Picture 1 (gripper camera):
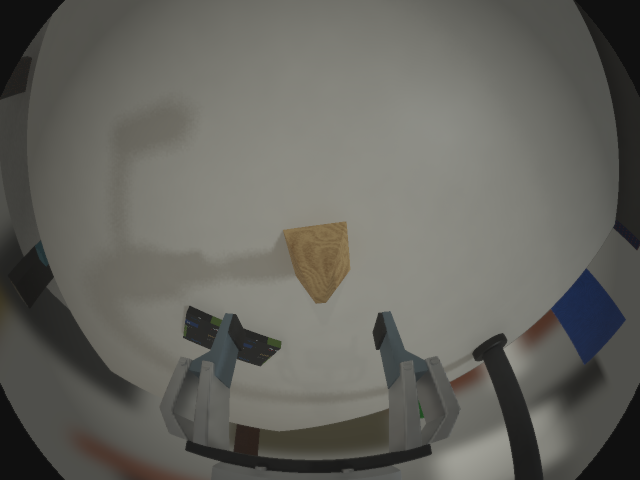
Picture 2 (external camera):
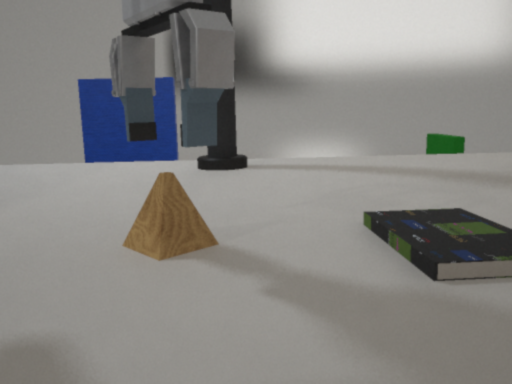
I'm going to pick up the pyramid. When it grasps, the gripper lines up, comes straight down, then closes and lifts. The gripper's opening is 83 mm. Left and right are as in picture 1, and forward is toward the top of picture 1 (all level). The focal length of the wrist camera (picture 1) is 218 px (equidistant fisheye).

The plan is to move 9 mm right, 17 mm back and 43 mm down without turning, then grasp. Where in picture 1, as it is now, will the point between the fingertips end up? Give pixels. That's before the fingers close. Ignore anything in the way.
(320, 292)

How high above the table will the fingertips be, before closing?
34 mm

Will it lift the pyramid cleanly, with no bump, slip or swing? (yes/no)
yes

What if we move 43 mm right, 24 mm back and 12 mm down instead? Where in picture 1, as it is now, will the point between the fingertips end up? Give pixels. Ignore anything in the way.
(368, 328)

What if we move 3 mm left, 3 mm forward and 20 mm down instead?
(302, 297)

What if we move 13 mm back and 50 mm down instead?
(309, 283)

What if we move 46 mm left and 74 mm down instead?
(257, 252)

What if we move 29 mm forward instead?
(304, 295)

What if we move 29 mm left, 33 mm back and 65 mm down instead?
(279, 286)

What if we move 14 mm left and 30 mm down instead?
(287, 290)

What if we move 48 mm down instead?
(308, 272)
